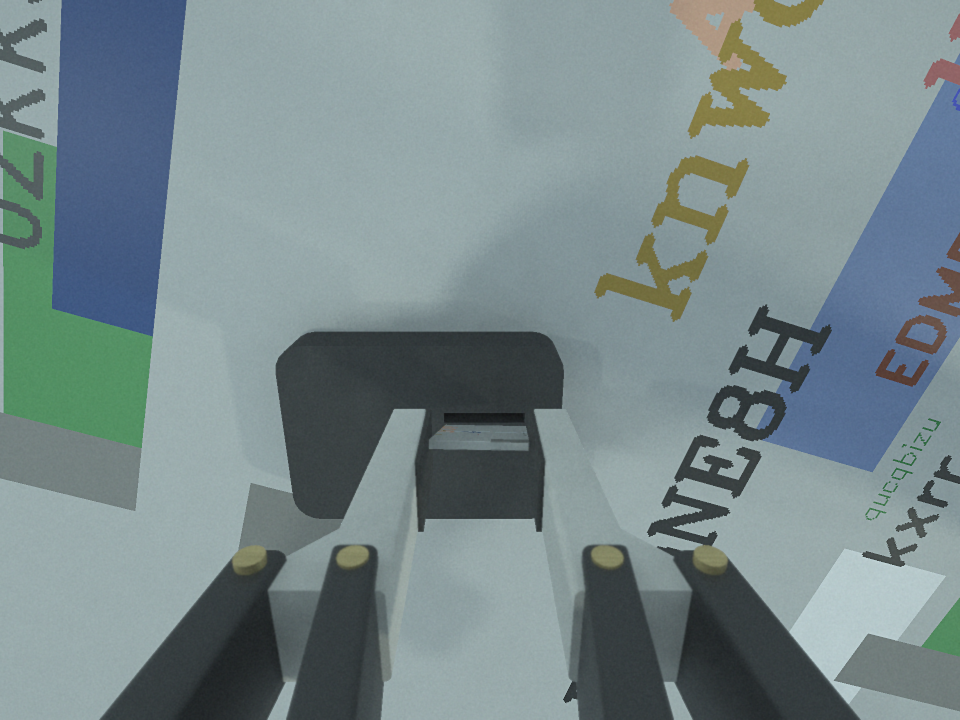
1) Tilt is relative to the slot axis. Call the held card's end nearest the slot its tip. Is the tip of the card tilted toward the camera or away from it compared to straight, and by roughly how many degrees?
Away from the camera, 20.2°

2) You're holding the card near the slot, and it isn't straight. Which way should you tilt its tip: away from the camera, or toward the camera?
toward

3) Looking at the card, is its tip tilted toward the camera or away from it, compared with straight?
away

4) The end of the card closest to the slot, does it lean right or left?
It leans right.
